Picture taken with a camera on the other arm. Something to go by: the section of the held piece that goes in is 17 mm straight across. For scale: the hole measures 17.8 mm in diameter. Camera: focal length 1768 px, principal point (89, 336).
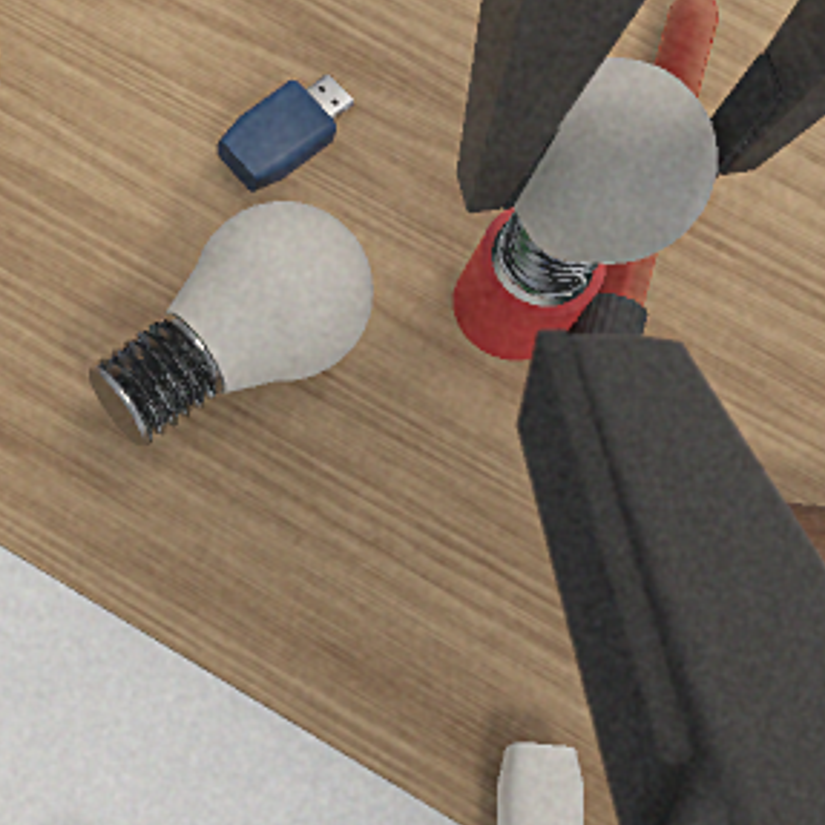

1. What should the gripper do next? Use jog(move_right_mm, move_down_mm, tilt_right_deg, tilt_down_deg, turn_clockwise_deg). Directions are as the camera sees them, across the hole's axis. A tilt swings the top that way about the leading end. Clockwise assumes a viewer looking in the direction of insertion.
jog(0.0, 0.1, 0, 0, 0)
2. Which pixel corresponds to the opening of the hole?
(543, 258)
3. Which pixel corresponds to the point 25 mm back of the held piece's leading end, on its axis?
(586, 192)
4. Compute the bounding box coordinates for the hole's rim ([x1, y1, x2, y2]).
[492, 211, 594, 306]
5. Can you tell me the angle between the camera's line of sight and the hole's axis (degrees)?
28 deg
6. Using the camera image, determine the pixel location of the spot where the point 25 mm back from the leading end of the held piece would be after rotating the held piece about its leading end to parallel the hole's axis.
(586, 192)
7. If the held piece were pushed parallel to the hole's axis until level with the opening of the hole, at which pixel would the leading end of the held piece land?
(542, 257)
